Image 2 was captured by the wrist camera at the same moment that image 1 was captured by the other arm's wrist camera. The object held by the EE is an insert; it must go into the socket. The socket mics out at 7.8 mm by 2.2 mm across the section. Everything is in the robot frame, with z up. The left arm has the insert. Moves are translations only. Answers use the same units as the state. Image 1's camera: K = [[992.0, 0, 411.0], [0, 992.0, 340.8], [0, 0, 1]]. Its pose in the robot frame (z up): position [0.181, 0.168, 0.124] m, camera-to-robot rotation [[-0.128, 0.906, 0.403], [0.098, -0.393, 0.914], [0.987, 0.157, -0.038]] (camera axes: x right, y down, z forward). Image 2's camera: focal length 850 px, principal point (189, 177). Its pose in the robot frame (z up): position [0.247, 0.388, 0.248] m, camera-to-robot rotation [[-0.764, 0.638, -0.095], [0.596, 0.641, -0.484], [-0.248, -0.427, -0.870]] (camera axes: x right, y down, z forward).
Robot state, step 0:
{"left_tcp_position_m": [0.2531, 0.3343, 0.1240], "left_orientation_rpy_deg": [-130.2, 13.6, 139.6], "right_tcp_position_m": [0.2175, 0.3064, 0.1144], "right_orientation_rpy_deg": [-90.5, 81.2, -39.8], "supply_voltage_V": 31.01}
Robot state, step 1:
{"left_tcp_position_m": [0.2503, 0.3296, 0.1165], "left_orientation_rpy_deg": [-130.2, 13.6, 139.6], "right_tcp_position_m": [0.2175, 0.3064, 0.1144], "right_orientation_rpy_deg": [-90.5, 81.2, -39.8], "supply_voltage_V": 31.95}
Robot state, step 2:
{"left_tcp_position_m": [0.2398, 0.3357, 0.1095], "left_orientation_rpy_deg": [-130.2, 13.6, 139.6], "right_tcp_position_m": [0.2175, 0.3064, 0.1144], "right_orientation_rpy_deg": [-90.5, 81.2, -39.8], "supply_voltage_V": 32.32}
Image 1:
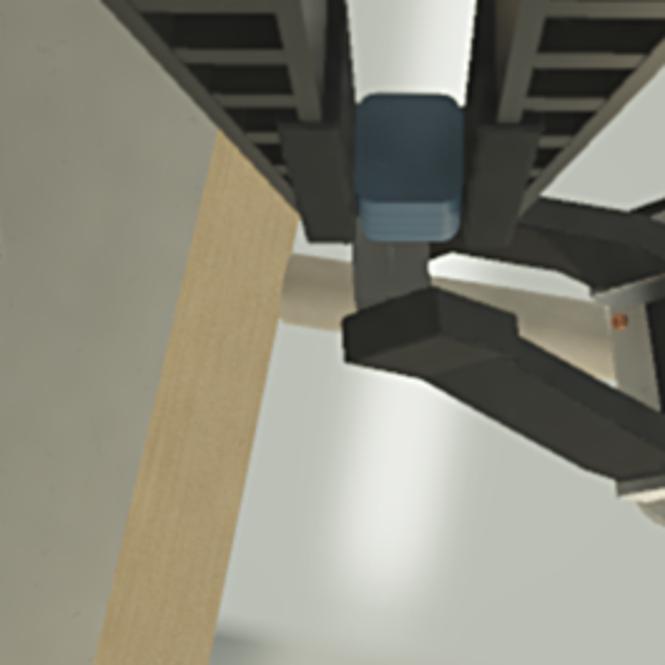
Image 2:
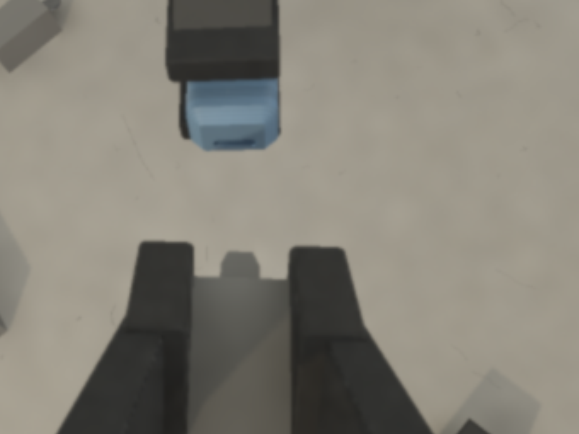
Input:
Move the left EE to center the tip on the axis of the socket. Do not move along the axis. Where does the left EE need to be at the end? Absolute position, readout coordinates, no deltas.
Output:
[0.2402, 0.3353, 0.1112]

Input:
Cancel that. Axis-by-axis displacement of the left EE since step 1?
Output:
[-0.0105, 0.0061, -0.0070]

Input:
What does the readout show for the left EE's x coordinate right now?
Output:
0.2398 m
